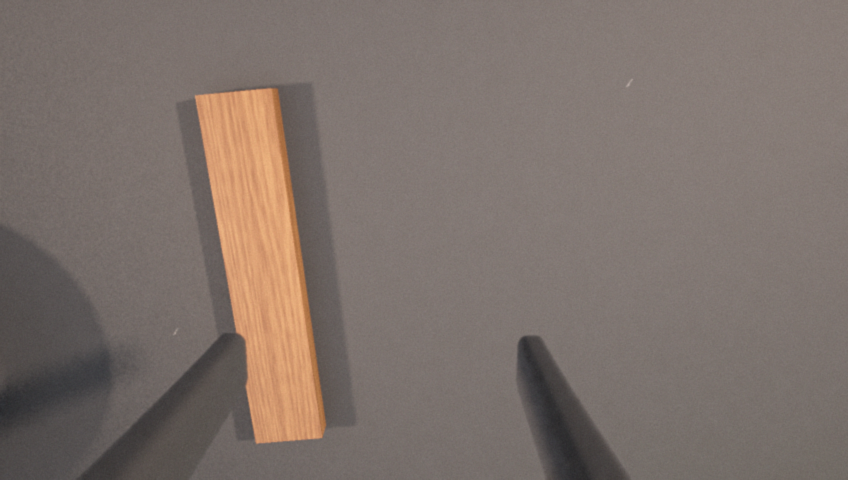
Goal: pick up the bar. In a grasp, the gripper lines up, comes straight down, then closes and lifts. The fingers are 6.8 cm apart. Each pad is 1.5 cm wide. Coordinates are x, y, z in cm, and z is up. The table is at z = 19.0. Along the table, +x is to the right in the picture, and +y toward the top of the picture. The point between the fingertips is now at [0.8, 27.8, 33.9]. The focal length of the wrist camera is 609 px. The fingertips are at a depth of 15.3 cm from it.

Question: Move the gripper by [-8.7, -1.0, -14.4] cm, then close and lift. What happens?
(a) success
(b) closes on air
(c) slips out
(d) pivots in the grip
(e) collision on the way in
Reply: e

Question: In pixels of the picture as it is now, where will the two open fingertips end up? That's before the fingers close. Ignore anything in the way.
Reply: [152, 252] and [292, 253]

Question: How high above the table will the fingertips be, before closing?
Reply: 0.5 cm

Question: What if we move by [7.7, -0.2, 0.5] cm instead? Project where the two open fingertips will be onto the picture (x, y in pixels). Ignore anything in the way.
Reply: [558, 375] and [835, 377]

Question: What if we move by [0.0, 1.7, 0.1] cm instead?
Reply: [241, 296] and [519, 298]

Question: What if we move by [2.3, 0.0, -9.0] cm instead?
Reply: [370, 262] and [541, 263]

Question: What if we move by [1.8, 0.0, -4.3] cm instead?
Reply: [340, 302] and [552, 304]

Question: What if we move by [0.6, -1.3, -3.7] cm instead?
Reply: [301, 346] and [516, 348]

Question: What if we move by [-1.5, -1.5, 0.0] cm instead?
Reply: [193, 412] and [457, 414]

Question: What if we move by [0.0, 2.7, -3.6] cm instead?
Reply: [274, 224] and [502, 226]

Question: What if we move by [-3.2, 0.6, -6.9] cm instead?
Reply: [212, 261] and [401, 263]
